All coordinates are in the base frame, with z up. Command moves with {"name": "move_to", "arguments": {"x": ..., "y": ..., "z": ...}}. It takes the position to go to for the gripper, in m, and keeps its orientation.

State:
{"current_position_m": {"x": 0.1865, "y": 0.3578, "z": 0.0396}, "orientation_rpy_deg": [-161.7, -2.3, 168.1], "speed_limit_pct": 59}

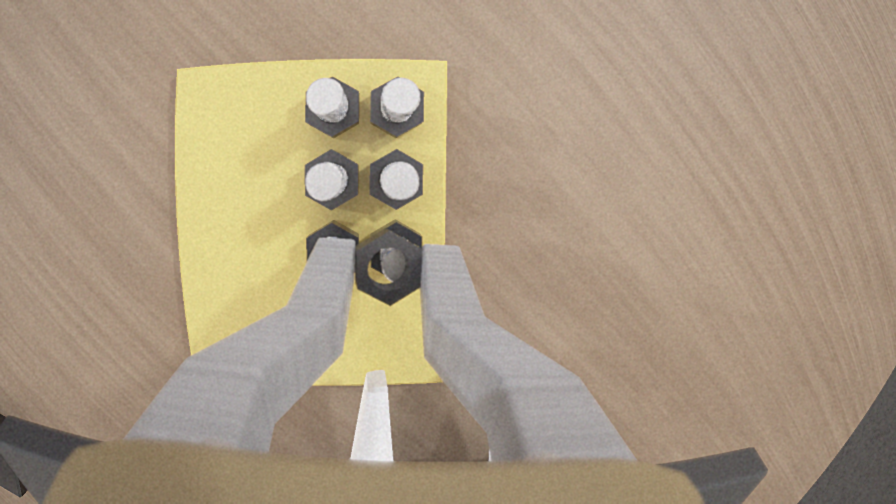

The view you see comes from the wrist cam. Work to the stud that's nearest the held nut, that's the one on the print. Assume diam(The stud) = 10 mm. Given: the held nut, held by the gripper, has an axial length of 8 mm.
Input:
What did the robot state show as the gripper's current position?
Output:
{"x": 0.1865, "y": 0.3578, "z": 0.0396}
